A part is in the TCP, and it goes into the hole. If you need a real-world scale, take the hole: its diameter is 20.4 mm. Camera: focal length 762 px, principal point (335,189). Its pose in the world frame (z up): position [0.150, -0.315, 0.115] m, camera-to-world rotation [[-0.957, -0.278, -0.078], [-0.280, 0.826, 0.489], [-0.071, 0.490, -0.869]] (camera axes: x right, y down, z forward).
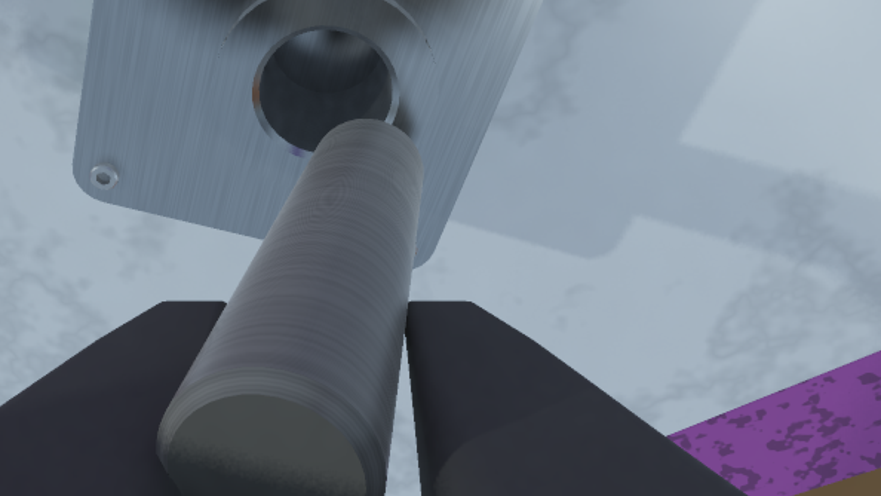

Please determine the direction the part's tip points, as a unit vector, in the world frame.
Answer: [-0.12, 0.12, -0.99]
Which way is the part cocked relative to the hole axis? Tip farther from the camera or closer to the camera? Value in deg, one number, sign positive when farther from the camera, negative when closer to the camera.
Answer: 10
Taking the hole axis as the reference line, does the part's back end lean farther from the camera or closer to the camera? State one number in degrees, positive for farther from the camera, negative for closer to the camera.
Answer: -10
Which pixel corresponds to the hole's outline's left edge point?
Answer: (258,99)
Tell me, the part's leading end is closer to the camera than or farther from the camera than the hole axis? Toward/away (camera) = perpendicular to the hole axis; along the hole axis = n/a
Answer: Farther
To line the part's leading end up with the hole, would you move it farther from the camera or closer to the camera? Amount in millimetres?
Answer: Closer, 10.2 mm
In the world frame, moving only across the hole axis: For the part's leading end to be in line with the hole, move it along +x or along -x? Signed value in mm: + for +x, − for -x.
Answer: 9.0
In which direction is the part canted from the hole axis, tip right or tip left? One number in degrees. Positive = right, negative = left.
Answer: 8
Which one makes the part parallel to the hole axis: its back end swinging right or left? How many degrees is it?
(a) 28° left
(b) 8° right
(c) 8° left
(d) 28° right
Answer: b
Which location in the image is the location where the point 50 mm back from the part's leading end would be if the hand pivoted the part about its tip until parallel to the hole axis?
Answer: (387,423)
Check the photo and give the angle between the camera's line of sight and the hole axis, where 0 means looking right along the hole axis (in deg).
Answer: 24°
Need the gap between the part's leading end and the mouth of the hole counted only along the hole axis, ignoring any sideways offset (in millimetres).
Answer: 4.9 mm
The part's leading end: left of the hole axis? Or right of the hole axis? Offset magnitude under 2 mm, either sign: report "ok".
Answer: Right
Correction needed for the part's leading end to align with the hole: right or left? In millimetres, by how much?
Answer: Left, 6.1 mm
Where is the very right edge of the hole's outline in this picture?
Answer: (392,94)
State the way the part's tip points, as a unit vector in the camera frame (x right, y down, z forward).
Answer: [0.15, -0.35, 0.93]
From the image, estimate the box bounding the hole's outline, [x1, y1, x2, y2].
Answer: [258, 32, 392, 155]
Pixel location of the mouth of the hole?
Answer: (325,97)
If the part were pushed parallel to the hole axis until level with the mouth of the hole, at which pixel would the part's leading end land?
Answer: (366,155)
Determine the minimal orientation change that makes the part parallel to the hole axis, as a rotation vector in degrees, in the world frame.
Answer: [-7, -11, -1]
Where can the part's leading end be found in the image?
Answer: (368,170)
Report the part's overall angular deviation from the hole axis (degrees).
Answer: 13°
